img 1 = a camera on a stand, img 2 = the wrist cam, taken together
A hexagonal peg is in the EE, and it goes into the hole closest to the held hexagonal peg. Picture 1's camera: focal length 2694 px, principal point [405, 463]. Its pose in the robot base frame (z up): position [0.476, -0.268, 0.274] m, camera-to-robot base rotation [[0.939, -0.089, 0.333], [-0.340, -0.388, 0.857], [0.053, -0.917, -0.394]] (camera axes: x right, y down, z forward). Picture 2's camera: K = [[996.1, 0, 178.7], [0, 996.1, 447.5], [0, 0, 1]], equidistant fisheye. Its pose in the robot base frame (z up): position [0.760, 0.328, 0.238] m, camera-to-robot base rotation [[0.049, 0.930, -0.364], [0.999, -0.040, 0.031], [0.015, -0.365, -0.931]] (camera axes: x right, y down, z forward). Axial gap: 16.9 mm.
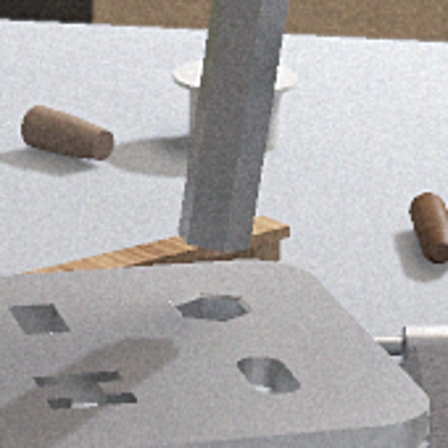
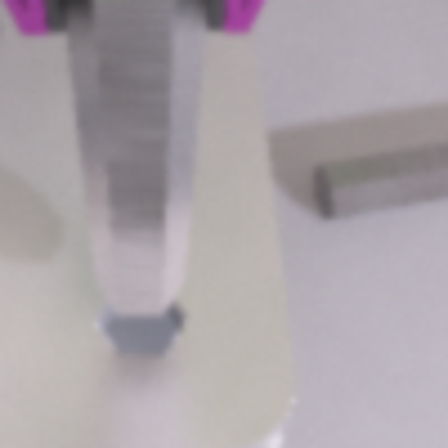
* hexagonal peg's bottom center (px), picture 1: [213, 240]
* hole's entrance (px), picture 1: [212, 306]
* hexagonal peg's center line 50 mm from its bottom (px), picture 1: [244, 39]
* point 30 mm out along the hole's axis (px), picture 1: [215, 189]
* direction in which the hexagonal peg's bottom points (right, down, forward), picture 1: [-0.17, 0.92, 0.34]
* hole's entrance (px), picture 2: [141, 319]
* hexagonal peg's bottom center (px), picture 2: [140, 279]
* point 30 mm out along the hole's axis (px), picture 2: [138, 244]
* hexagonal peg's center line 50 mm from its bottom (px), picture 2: [137, 152]
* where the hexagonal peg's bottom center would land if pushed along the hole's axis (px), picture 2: [141, 319]
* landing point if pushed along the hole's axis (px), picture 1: [211, 306]

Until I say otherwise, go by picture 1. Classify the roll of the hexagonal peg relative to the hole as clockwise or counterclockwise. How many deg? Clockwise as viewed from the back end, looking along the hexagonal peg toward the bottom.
clockwise, 2°

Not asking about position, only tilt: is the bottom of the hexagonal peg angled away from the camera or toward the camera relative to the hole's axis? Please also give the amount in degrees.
toward, 2°

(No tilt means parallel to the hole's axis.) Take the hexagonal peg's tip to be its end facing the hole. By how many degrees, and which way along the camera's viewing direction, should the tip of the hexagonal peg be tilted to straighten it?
2° away from the camera

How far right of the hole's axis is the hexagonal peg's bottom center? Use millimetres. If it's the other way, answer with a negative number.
-0.1

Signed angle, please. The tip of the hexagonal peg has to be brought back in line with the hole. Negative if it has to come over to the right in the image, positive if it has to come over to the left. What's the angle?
-7°

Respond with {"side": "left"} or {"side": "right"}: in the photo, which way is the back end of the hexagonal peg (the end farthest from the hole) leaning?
{"side": "right"}
